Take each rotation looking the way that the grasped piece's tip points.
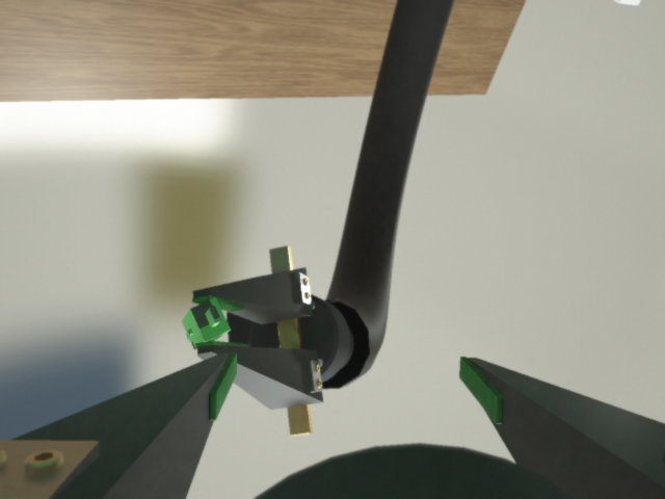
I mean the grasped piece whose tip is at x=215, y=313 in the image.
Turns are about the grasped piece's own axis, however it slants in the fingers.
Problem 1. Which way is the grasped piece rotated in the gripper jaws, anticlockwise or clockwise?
Clockwise
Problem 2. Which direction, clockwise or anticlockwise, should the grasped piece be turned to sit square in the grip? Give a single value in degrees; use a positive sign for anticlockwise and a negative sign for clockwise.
20
